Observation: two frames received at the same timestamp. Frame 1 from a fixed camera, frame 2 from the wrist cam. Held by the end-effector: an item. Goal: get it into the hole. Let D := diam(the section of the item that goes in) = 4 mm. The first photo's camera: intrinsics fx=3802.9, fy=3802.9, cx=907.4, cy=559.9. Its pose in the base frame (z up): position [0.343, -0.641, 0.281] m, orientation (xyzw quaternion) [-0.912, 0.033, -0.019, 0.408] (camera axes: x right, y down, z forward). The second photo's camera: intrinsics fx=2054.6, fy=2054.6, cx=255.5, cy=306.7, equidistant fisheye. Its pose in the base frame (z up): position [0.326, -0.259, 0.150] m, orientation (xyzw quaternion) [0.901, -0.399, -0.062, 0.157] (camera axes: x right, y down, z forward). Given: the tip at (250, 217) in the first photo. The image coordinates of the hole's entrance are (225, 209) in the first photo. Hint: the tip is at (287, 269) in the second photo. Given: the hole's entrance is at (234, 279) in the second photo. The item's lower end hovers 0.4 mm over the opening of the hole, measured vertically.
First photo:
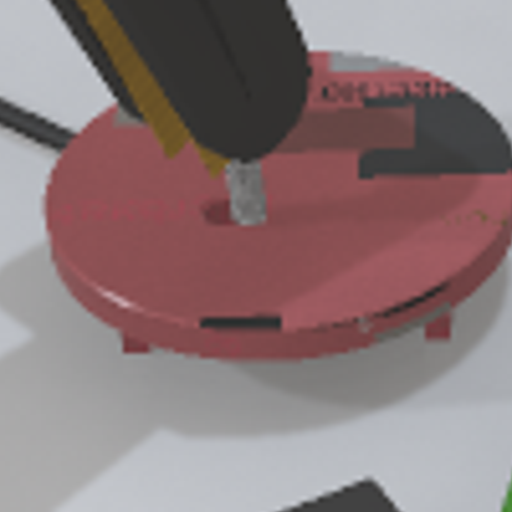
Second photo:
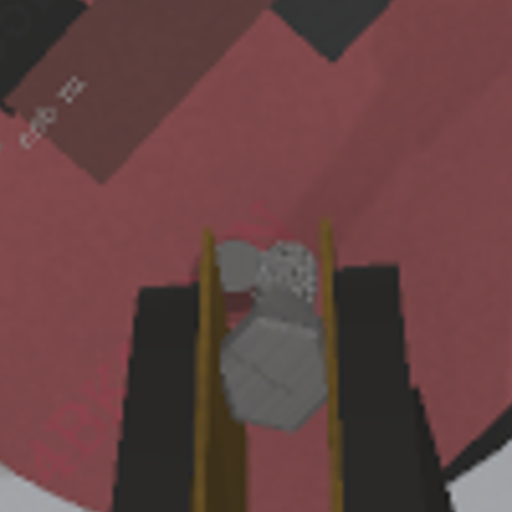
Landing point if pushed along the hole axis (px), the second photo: (287, 268)
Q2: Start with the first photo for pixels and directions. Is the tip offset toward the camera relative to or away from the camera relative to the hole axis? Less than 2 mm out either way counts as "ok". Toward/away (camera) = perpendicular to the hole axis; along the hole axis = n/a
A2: Toward
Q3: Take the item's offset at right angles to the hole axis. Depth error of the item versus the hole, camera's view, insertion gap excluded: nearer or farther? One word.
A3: nearer
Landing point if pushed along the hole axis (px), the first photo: (250, 219)
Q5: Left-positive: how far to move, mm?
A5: 2.6 mm
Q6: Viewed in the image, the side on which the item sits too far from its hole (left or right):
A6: Right
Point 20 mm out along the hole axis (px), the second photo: (235, 392)
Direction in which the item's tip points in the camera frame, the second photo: [0.04, -0.29, 0.95]
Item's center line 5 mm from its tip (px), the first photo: (245, 179)
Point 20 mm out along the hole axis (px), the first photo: (205, 63)
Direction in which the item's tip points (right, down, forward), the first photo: [0.01, 0.79, 0.61]
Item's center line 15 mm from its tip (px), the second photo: (280, 340)
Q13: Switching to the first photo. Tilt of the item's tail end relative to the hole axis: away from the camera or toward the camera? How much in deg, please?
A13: 4 degrees away
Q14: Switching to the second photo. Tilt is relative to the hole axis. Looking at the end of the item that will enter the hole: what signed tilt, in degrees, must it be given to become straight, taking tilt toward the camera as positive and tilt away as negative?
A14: 2°
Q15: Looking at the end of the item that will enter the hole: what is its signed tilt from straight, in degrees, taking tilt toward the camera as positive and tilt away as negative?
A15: -2°
